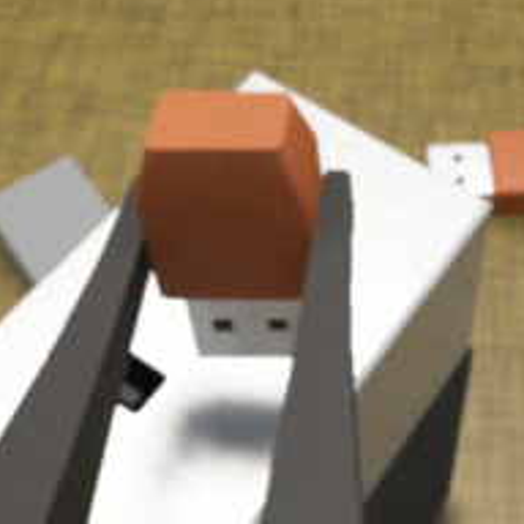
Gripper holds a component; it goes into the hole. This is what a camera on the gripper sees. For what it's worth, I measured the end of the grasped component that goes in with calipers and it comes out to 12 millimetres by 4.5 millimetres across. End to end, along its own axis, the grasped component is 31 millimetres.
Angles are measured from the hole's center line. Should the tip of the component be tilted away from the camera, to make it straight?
Yes
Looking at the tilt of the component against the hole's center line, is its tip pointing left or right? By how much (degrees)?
right, 4 degrees
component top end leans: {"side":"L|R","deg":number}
{"side":"L","deg":4}
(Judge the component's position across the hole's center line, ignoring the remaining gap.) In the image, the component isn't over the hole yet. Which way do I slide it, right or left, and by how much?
Left, 15.3 mm
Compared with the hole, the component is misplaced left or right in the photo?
Right
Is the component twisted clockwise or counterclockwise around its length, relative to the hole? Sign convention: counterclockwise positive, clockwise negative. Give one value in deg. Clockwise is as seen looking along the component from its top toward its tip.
30
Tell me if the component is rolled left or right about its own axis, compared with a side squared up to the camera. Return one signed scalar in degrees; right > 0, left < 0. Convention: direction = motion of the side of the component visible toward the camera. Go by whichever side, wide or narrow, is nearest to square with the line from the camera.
-18
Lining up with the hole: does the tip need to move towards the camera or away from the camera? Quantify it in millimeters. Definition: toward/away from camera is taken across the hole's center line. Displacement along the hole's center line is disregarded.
away, 6.7 mm
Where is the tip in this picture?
(261, 340)
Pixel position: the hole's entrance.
(107, 365)
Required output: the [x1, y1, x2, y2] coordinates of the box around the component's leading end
[196, 321, 323, 360]
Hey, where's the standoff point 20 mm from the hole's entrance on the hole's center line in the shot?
(85, 263)
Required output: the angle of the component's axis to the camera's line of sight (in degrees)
37 degrees
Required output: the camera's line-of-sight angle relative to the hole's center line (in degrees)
29 degrees
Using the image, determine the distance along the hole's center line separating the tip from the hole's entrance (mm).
10.0 mm
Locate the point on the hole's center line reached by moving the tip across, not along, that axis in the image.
(97, 317)
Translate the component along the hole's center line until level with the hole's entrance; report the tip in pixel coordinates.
(263, 388)
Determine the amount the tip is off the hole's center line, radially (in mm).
16.6 mm
